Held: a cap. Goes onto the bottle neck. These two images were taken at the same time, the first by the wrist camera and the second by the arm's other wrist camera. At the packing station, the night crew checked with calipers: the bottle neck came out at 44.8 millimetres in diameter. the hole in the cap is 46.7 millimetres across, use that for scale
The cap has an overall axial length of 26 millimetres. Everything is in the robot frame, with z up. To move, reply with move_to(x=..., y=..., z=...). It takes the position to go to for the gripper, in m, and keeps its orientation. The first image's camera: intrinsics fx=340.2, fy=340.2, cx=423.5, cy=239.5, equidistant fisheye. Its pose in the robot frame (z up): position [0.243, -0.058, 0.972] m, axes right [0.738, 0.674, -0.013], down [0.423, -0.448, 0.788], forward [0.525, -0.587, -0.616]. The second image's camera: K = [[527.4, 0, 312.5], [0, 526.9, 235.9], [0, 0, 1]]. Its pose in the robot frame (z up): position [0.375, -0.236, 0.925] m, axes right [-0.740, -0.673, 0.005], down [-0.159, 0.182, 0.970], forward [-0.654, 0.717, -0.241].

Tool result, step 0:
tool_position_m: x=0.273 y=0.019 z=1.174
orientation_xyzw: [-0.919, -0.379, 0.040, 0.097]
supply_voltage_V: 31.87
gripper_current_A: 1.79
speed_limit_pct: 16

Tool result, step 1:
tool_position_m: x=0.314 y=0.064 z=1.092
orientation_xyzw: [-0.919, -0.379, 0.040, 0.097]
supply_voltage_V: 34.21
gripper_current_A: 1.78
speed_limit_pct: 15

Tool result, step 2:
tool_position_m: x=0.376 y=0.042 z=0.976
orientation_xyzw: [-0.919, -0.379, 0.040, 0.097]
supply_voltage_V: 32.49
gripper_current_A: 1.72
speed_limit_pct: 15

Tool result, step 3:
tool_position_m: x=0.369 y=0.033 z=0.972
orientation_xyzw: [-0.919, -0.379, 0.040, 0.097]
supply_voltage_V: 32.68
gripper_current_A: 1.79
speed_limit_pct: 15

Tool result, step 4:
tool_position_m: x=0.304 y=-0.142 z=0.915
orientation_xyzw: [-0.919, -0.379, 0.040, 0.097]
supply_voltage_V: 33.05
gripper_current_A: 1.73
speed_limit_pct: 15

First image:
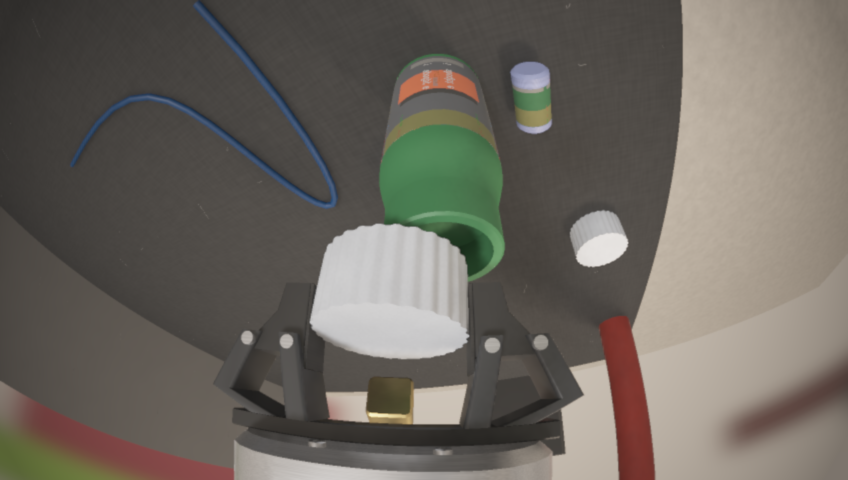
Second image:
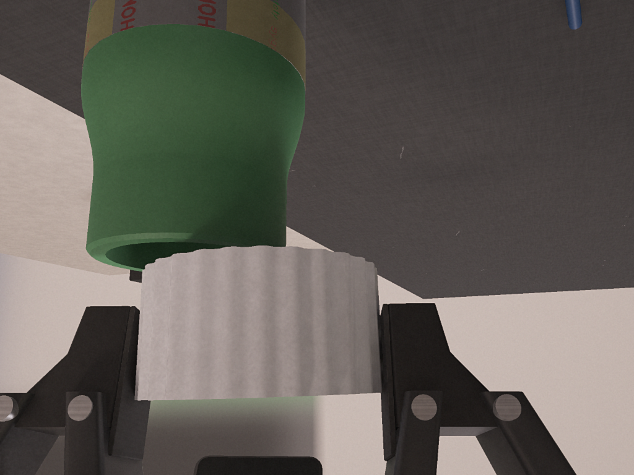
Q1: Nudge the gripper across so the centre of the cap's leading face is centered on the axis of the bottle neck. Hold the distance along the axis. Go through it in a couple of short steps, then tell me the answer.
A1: Now at x=0.304 y=-0.142 z=0.915
Move by x=0.011 y=0.014 z=0.000
x: 0.304 + 0.011 = 0.315
y: -0.142 + 0.014 = -0.128
z: 0.915 + 0.000 = 0.915
Answer: move_to(x=0.315, y=-0.128, z=0.915)
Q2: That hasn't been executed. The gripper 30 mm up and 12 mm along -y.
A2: move_to(x=0.304, y=-0.154, z=0.945)
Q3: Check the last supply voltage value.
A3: 33.05 V
